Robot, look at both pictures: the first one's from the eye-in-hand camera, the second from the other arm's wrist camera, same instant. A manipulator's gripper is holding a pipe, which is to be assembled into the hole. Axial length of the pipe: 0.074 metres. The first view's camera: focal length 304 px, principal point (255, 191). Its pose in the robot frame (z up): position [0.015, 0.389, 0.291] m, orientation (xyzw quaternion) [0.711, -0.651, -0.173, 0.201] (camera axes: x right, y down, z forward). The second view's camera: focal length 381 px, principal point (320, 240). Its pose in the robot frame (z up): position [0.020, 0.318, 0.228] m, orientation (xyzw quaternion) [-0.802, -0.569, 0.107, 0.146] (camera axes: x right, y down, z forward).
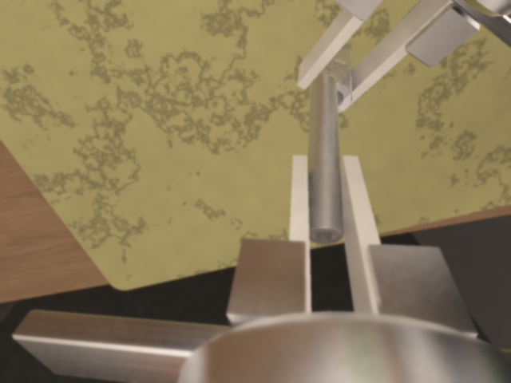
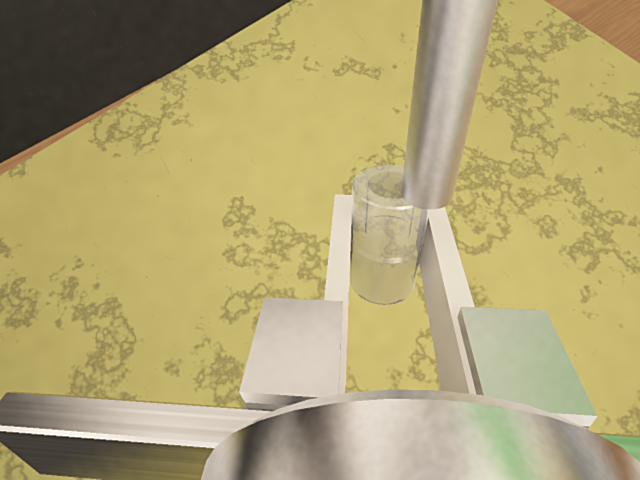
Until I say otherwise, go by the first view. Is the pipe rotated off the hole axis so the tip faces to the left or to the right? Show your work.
Tip at (323, 86)
50 mm back along its center line: (323, 174)
If it were straight, that would be at (318, 175)
The difference has a component of 5.6 px to the right
At about 2.87 px/mm, that's 5.6 / 2.87 = 2.0 mm
Its back end leans asin(2.0 / 50) = 2° that way, so its tip points to the left
Answer: left
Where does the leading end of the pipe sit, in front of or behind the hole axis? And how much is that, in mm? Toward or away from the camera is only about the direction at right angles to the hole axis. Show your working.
The first view: tip at (323, 86), hole at (330, 99)
The second view: tip at (426, 193), hole at (392, 184)
Let g be the gap along the axis, d the offset away from the first view's camera, and s the offset to the right in the first view
s ≈ -3.5 mm
In the first view it looks -5.9 mm out along the axis: 0.64 g + 0.77 d + 0.01 s = -5.9
In the second view it looks 7.9 mm across the axis (right is positive): -0.68 d - 0.74 s = 7.9
Solving: g = 0.2 mm, d = -7.8 mm
Answer: 7.8 mm in front
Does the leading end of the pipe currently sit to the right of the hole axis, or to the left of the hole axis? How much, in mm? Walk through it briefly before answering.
Tip at (323, 86), hole at (330, 99)
Gap along the axis ≈ 0.4 mm
Pushed straight in, it lands at (323, 85)
Its miss has a component of 7.8 px to the left
Scale that way ≈ 2.25 px/mm
Offset = 7.8 / 2.25 = 3.5 mm
Answer: 3.5 mm left
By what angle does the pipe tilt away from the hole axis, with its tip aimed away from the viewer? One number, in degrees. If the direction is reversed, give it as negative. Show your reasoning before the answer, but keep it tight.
If it were straight, the pipe would be seen about 37° from end-on
It's seen about 37° from end-on
Its back end leans 37 - 37 = 0°
Answer: 0
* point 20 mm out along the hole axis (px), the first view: (329, 130)
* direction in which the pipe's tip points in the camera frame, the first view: [0.12, -0.82, 0.56]
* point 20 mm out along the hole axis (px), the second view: (401, 101)
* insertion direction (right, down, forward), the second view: [0.03, 0.75, 0.66]
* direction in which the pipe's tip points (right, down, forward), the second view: [0.05, 0.73, 0.68]
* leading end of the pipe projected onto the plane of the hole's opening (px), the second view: (426, 195)
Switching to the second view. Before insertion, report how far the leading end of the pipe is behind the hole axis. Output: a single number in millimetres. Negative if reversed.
-3.1
